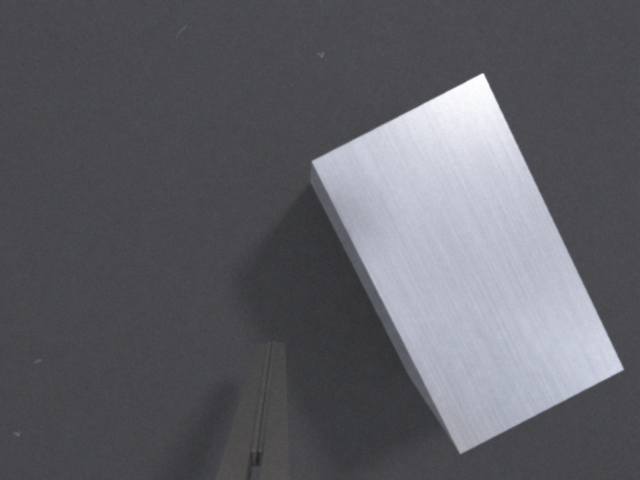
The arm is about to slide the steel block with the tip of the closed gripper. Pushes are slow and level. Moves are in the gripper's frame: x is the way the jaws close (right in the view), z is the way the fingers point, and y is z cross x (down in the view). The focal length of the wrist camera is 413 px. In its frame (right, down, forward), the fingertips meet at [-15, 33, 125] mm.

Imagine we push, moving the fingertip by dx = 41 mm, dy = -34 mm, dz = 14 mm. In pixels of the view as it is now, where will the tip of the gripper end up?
[411, 227]

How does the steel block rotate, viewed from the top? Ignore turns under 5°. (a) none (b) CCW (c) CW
c
